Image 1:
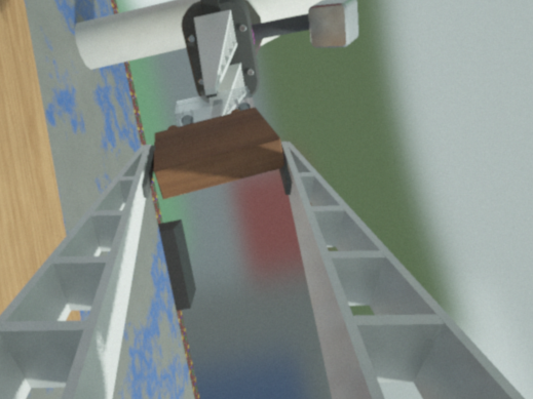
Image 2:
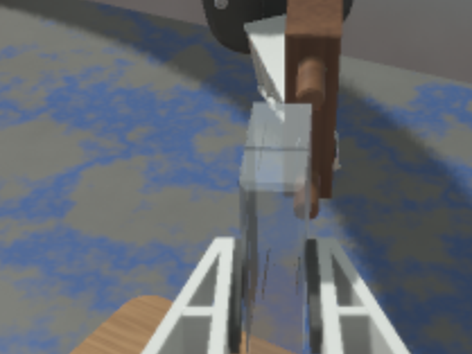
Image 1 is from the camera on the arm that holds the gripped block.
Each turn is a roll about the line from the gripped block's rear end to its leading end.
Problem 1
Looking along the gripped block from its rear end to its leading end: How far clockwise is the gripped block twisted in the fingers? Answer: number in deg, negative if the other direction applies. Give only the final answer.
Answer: -11.4
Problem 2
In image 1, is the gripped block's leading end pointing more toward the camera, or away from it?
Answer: Away
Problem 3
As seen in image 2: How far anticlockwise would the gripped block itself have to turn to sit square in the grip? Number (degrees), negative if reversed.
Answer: 11.4
